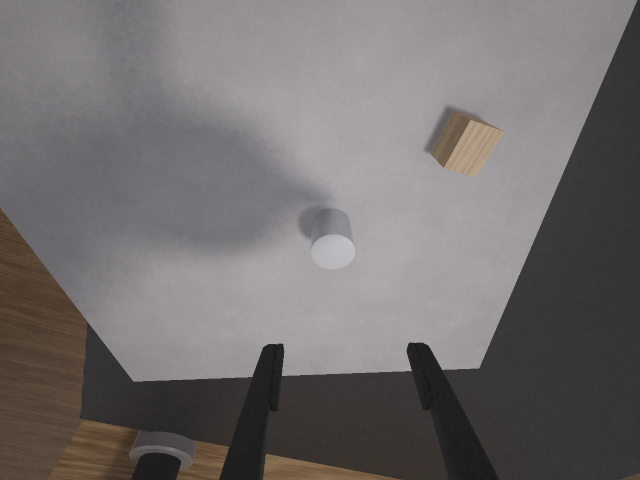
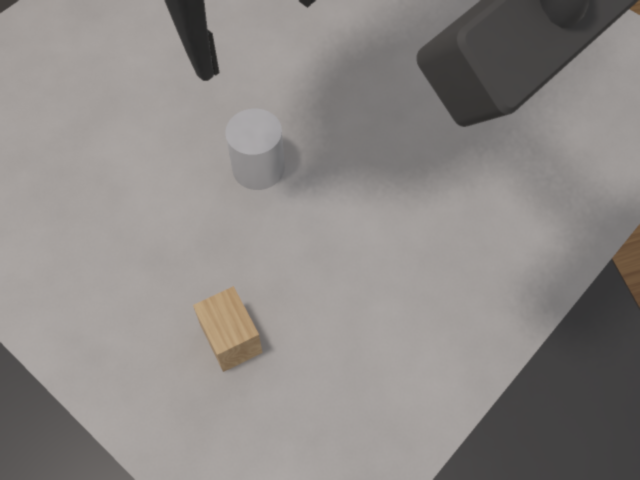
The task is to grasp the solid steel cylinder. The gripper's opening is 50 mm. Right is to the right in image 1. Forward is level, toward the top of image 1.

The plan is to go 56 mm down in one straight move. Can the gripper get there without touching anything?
Yes.
